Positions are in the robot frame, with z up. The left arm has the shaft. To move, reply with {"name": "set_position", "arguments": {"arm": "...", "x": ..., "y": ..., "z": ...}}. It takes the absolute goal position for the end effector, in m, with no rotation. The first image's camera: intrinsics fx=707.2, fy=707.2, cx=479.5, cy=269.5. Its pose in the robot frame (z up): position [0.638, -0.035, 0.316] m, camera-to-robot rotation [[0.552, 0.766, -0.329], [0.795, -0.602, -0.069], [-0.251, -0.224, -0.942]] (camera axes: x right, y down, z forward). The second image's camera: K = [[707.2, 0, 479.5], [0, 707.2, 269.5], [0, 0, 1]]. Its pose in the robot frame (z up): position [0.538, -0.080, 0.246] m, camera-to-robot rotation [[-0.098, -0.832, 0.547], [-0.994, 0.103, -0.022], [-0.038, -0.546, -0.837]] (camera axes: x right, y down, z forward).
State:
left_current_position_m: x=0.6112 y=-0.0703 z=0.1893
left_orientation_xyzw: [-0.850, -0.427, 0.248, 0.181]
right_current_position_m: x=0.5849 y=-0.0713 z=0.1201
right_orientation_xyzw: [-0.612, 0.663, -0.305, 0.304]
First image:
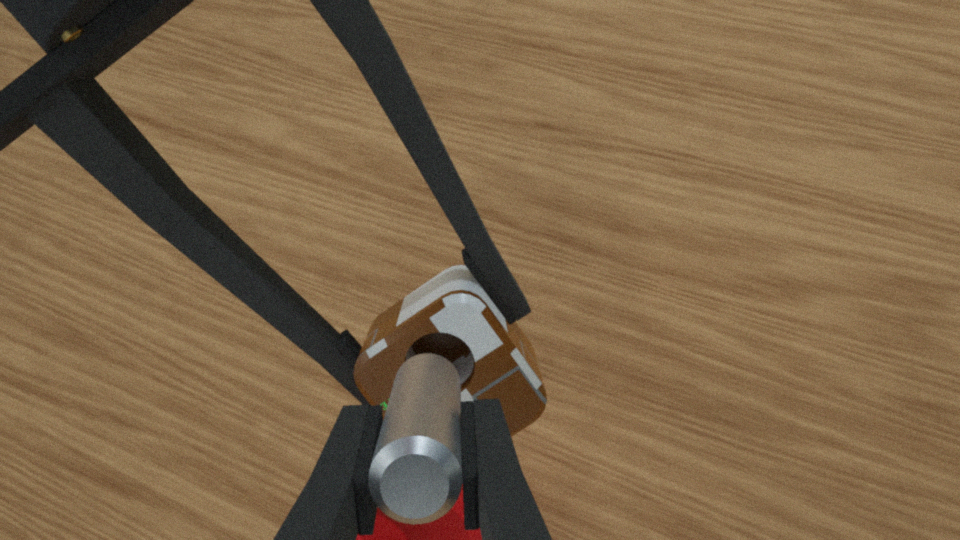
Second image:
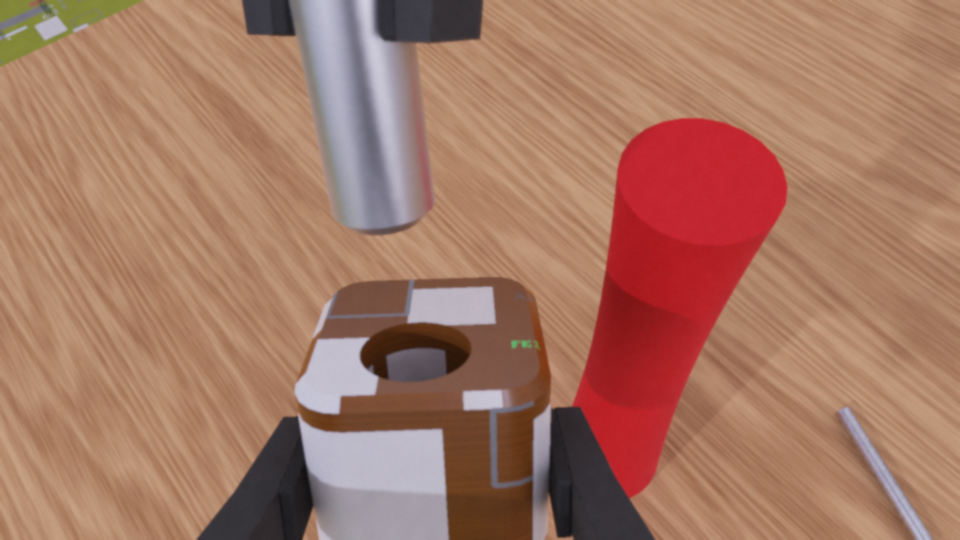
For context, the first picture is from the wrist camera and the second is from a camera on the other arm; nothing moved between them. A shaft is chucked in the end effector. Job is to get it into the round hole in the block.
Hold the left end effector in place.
{"name": "set_position", "arguments": {"arm": "left", "x": 0.6112, "y": -0.0703, "z": 0.1893}}
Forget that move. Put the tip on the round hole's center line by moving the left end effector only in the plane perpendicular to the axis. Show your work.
Now at x=0.6112 y=-0.0703 z=0.1893
Move by x=0.0050 y=-0.0024 z=-0.0032
x: 0.6112 + 0.0050 = 0.6162
y: -0.0703 - 0.0024 = -0.0727
z: 0.1893 - 0.0032 = 0.1861
So: {"name": "set_position", "arguments": {"arm": "left", "x": 0.6162, "y": -0.0727, "z": 0.1861}}
